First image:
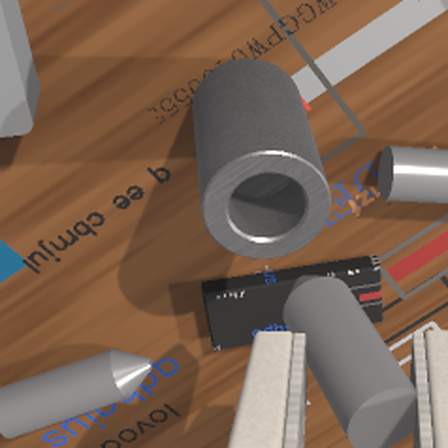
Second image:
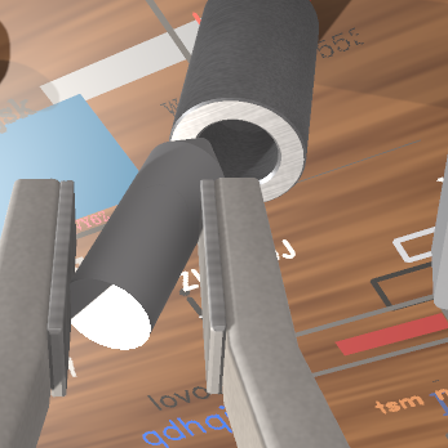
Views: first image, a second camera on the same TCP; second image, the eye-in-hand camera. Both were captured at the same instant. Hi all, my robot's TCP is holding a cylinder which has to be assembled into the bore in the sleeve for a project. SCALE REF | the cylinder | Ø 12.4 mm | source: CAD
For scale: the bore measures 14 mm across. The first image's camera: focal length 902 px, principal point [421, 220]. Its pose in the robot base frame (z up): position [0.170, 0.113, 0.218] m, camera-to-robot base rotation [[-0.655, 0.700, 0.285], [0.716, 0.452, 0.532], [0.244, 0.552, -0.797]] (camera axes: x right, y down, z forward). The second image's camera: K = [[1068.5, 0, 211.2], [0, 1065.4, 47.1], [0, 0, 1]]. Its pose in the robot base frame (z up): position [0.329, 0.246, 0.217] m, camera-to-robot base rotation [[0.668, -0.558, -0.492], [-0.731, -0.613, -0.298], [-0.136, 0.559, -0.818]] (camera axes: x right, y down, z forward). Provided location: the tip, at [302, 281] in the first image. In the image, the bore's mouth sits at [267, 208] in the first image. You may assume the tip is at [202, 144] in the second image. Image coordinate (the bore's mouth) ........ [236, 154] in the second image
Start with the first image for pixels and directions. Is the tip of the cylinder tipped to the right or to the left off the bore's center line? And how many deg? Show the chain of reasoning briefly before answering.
Tip at [302, 281]
30 mm back along its center line: [368, 391]
If it were straight, that would be at [330, 401]
The difference has a component of 40.1 px to the right
At about 6.57 px/mm, that's 40.1 / 6.57 = 6.1 mm
Its rear end leans asin(6.1 / 30) = 12° that way, so its tip points to the left
=> left, 12 degrees

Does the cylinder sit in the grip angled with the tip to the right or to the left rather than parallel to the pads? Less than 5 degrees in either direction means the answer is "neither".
left

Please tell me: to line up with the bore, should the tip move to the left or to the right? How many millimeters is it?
left, 3.3 mm

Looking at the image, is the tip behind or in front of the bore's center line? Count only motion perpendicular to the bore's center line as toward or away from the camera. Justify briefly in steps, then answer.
The first image: tip at [302, 281], bore at [267, 208]
The second image: tip at [202, 144], bore at [236, 154]
Let g be the gap along the axis, d the offset away from the first image's camera, and s the offset to the right in the first image
s ≈ 3.3 mm
In the first image it looks 14.1 mm out along the axis: 0.55 g + 0.83 d - 0.02 s = 14.1
In the second image it looks -0.6 mm out along the axis: 0.65 g - 0.74 d + 0.16 s = -0.6
Solving: g = 10.1 mm, d = 10.4 mm
=> behind
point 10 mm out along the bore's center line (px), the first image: [273, 239]
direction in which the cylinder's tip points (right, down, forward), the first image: [-0.44, -0.52, 0.74]
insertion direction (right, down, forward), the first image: [-0.24, -0.55, 0.80]
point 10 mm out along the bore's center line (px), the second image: [229, 194]
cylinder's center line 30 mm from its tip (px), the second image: [125, 279]
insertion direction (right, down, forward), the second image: [0.14, -0.56, 0.82]
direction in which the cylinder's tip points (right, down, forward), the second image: [0.34, -0.53, 0.78]
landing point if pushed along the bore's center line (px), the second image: [211, 105]
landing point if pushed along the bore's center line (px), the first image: [295, 249]
